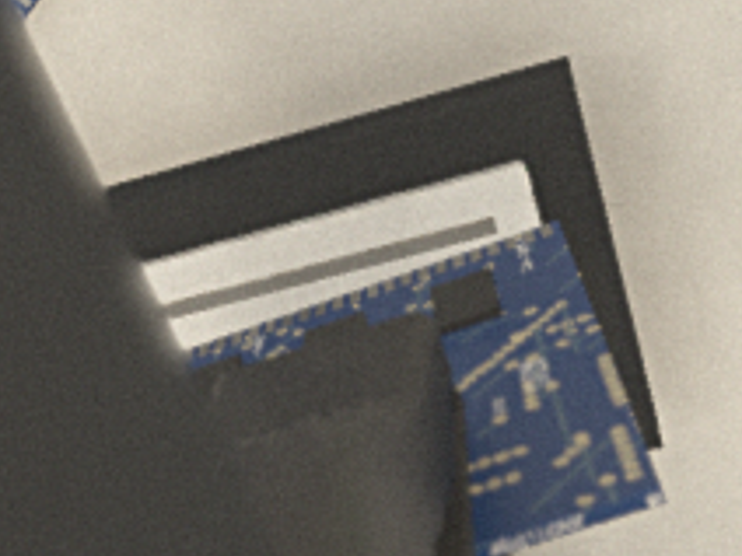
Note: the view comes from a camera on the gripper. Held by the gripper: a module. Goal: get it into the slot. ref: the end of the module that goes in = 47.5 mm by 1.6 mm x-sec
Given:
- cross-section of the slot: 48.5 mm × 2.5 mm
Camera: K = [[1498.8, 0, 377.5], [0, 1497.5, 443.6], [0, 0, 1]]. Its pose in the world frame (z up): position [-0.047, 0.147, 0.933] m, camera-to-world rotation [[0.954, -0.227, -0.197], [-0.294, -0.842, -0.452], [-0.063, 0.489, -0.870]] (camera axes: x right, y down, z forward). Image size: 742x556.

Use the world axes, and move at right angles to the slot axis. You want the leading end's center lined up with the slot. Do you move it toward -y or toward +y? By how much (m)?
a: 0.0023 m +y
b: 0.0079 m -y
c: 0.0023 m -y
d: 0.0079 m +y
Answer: b
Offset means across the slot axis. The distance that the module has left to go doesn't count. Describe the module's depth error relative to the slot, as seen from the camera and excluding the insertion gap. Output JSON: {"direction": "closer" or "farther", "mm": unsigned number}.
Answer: {"direction": "closer", "mm": 11.8}
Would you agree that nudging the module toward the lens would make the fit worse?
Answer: Yes
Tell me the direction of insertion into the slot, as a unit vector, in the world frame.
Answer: [0.00, 0.00, -1.00]
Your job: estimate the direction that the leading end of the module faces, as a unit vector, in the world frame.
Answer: [-0.09, -0.03, -1.00]
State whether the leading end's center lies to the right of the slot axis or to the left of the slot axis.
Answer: Right
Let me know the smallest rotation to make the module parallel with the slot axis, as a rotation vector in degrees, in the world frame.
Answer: [2, -5, 0]
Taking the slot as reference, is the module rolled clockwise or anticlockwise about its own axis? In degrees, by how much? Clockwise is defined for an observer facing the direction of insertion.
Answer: Anticlockwise, 3°
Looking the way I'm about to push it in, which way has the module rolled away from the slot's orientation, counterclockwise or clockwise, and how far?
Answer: Counterclockwise, 3°.
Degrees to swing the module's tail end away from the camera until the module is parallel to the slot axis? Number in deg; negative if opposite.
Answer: +4
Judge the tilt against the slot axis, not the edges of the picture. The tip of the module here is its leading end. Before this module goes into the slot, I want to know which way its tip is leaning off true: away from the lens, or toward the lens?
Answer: Away from the lens
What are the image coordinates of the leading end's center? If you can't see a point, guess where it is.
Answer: [355, 296]
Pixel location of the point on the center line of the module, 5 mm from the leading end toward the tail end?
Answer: [355, 313]
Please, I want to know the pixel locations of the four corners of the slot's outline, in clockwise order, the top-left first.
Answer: [149, 307], [493, 215], [498, 233], [156, 323]
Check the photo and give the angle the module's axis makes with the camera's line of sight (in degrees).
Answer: 20°
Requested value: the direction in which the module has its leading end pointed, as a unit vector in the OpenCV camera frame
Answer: [-0.01, -0.44, 0.90]
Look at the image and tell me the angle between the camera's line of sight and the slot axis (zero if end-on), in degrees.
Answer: 23°
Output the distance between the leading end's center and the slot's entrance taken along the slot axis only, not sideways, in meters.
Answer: 0.0321 m
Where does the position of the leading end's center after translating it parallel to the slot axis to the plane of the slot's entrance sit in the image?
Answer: [374, 197]
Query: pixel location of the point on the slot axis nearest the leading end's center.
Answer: [293, 379]
